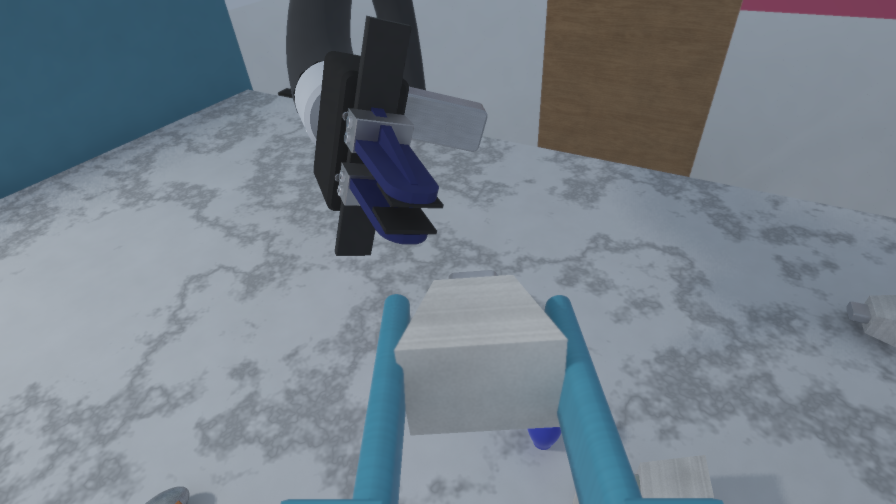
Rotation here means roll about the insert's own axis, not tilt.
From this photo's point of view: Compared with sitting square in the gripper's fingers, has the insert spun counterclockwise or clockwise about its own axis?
Counterclockwise
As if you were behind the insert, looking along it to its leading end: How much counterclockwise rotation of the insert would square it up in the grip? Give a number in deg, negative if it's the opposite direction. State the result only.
-5
